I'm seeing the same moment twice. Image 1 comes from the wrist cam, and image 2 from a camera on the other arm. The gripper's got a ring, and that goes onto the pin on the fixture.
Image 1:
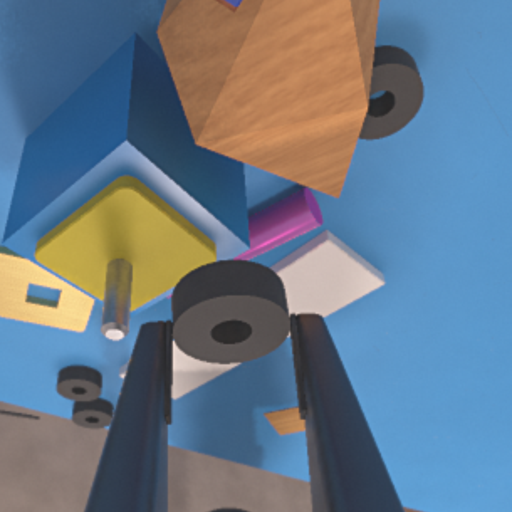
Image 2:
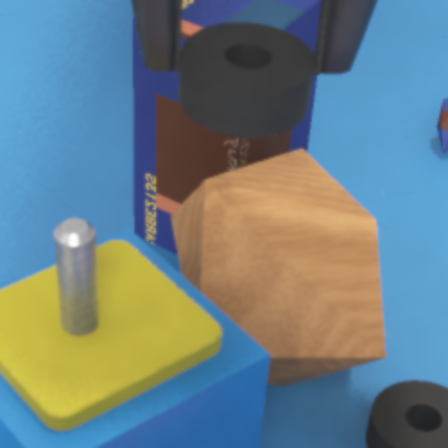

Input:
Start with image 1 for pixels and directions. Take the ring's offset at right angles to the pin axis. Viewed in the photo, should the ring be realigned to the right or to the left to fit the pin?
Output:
Left
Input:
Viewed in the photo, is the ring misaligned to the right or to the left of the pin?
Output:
Right
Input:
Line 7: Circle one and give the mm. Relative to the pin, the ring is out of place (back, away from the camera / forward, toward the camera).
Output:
Forward, toward the camera, 32.4 mm
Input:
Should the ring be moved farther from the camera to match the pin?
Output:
Yes
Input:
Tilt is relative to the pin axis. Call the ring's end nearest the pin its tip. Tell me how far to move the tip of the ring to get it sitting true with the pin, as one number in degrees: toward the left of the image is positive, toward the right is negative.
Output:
-2°
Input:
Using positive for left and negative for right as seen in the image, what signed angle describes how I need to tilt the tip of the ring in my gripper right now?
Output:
-2°
